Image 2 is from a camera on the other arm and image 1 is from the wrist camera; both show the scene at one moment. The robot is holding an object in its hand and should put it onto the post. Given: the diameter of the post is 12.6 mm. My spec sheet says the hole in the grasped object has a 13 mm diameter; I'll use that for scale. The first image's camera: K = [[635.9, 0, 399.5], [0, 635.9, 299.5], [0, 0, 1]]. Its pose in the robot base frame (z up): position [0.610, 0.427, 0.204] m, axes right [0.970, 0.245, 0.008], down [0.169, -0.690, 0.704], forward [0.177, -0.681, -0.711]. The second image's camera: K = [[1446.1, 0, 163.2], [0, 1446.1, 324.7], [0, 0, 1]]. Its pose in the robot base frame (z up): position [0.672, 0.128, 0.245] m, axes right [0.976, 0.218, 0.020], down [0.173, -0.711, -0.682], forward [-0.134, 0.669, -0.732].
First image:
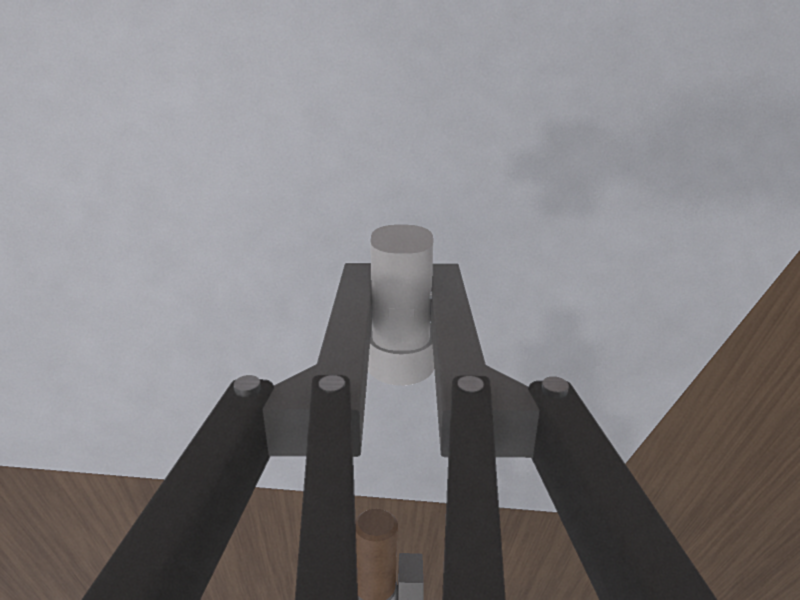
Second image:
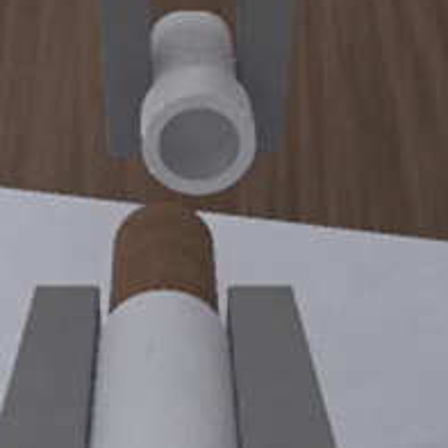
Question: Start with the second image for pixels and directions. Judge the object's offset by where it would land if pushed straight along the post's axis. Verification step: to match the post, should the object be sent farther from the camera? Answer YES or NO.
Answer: NO

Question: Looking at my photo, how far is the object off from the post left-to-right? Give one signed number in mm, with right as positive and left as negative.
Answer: +5 mm

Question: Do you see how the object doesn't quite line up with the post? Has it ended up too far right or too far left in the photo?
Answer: It's ended up too far right.

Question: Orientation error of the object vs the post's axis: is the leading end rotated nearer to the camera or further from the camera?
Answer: Further

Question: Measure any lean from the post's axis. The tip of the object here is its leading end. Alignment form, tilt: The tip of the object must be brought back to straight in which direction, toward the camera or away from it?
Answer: The tip must be brought back 6° toward the camera.
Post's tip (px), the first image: (376, 521)
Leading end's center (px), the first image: (400, 364)
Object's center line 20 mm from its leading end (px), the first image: (401, 299)
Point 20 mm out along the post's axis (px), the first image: (377, 467)
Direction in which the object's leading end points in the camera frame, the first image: [-0.01, 0.85, 0.53]
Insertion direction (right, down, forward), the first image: [-0.03, 0.90, 0.43]
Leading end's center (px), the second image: (199, 145)
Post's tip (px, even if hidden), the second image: (163, 245)
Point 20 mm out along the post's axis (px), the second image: (163, 184)
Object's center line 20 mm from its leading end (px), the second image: (193, 90)
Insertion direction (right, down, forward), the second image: [0.00, 0.47, -0.88]
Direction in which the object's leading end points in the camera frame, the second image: [0.02, 0.56, -0.83]
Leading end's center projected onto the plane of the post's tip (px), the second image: (207, 284)
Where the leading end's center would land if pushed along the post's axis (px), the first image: (395, 508)

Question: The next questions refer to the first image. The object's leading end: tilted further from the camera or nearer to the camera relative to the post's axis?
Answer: Further

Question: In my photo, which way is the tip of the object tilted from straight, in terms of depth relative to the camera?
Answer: Away from the camera
